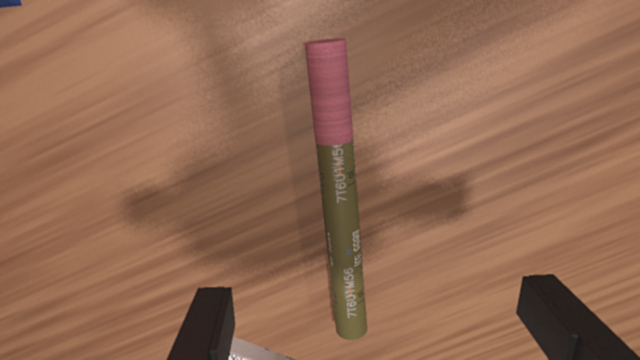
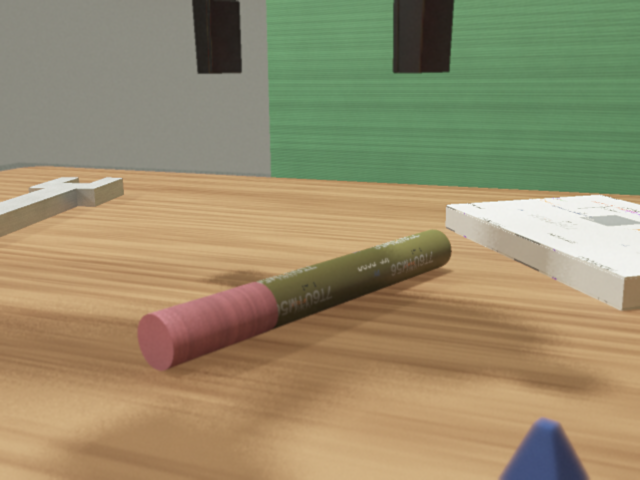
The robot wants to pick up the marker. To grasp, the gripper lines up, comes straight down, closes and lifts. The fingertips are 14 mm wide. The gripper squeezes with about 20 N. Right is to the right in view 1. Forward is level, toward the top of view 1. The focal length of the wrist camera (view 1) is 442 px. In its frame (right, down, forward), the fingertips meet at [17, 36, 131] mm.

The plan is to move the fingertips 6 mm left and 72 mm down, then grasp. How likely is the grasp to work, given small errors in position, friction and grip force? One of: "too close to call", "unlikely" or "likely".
too close to call
